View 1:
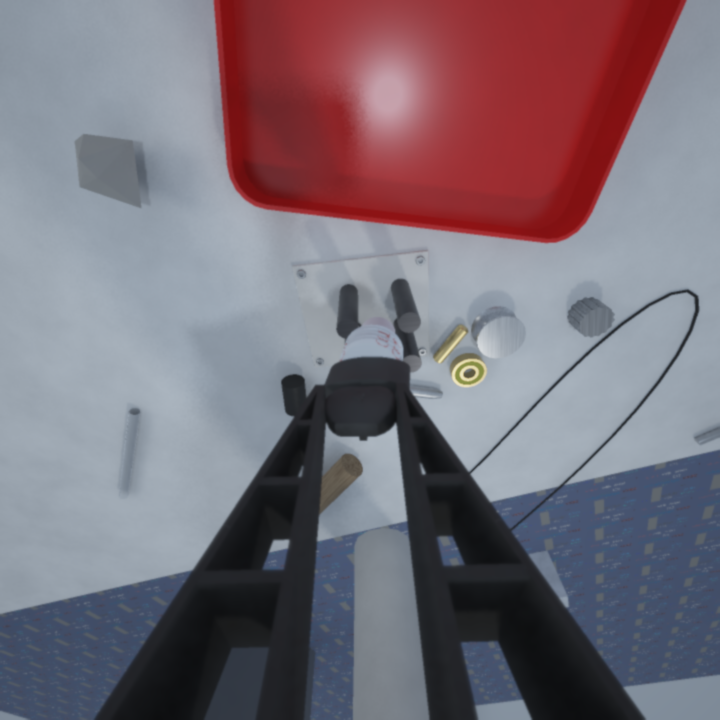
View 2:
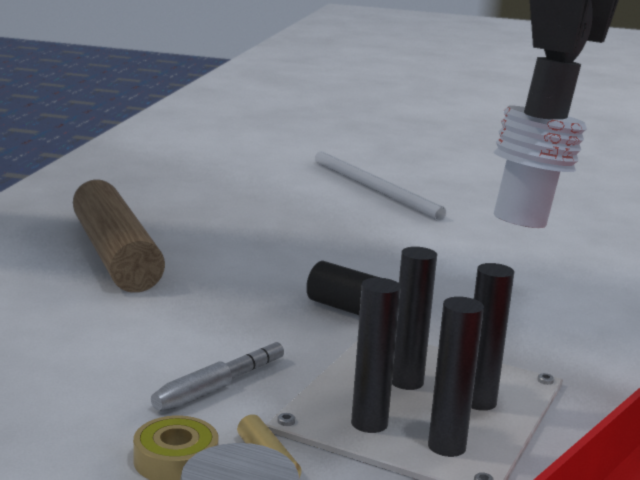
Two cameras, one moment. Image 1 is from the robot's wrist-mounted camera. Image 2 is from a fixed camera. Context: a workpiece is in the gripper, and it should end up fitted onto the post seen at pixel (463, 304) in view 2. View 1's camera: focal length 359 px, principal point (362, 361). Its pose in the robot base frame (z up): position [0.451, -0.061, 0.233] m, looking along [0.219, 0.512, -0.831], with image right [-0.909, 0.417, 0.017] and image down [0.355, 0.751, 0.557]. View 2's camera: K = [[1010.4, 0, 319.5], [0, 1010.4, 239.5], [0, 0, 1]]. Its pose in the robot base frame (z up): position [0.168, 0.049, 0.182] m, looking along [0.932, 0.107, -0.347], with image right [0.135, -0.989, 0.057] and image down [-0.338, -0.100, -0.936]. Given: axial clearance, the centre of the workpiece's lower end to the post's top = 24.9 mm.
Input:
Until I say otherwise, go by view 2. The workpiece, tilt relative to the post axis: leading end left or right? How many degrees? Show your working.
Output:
Leading end at (519, 220)
50 mm back along its center line: (558, 64)
If it were straight, that would be at (540, 63)
The difference has a component of 18.8 px right
At about 3.37 px/mm, that's 18.8 / 3.37 = 5.6 mm
Its rear end leans asin(5.6 / 50) = 6° that way, so its leading end points left
Final answer: left, 6 degrees
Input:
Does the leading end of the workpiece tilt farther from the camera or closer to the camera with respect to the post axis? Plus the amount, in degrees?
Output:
closer, 7 degrees
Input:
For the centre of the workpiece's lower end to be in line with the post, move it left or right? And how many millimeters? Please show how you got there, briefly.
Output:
Leading end at (519, 220), post at (463, 304)
Gap along the axis ≈ 24.9 mm
Pushed straight on, it lands at (510, 292)
Its miss has a component of 44.6 px right
Scale that way ≈ 3.16 px/mm
Offset = 44.6 / 3.16 = 14.1 mm
Final answer: left, 14.1 mm
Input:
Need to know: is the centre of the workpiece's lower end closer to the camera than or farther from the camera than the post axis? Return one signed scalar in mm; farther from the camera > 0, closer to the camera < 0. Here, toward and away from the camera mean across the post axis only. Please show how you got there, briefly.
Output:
View 2: leading end at (519, 220), post at (463, 304)
View 1: leading end at (377, 332), post at (409, 322)
Let g be the gap along the axis, d the offset away from view 2's camera, and s the offset to the right in view 2
s ≈ 14.1 mm
In view 2 it looks 28.8 mm out along the axis: 0.92 g + 0.39 d - 0.01 s = 28.8
In view 1 it looks -16.1 mm across the axis (right is positive): -1.0 d - 0.06 s = -16.1
Solving: g = 25.0 mm, d = 15.3 mm
Final answer: 15.3
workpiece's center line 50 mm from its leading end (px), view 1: (365, 390)
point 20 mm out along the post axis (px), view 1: (414, 341)
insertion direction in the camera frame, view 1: [-0.02, -0.56, 0.83]
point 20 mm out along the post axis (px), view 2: (470, 245)
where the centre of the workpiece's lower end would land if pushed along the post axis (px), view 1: (375, 310)
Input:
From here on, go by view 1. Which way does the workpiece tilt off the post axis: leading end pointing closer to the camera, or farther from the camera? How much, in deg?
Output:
farther, 5 degrees
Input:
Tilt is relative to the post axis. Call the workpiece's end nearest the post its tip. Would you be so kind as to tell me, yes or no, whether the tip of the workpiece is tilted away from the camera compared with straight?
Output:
Yes
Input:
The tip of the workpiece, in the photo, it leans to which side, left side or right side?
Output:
right
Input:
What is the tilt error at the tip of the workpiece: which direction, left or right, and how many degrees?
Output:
Right, 7°
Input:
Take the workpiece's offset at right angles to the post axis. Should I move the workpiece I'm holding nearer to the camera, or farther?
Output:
I should move it farther.
